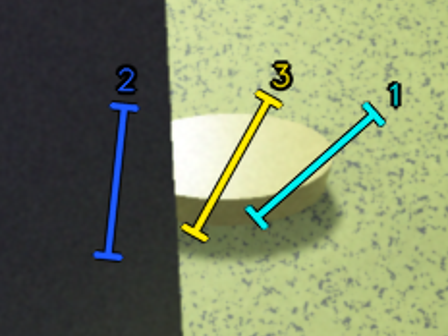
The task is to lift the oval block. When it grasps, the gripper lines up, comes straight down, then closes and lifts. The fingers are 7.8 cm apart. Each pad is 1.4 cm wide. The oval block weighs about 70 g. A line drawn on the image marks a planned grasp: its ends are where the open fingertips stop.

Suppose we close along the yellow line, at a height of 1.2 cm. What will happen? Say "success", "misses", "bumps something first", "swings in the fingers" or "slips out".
success
